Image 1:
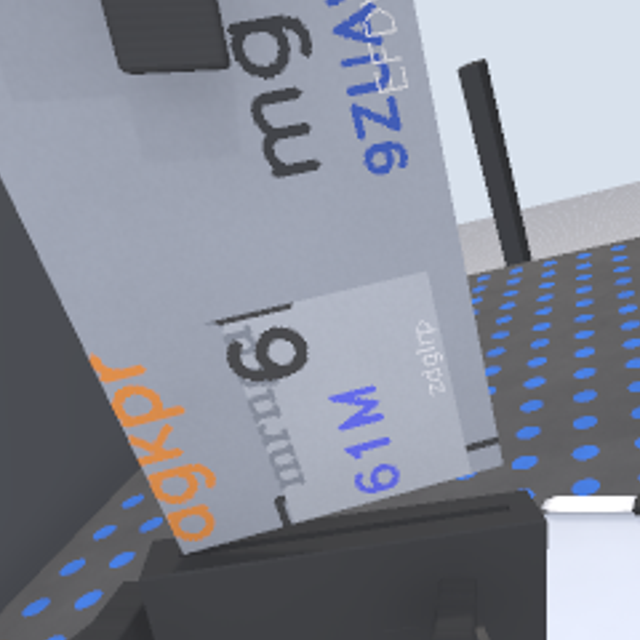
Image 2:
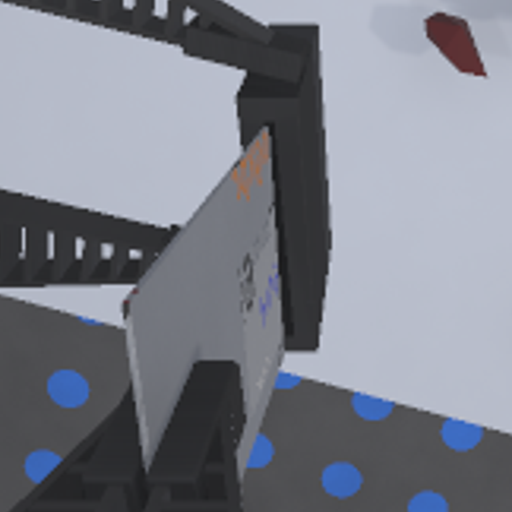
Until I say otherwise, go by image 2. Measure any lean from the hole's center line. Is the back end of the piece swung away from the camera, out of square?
No
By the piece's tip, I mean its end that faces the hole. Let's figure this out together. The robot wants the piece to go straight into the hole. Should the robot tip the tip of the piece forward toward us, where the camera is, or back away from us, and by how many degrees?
Forward toward us, 8.3 degrees.
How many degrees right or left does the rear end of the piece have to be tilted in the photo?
4.9° right.
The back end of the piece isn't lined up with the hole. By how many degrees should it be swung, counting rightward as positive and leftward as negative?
+4.9°
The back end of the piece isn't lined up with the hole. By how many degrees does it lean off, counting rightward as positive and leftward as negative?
-4.9°
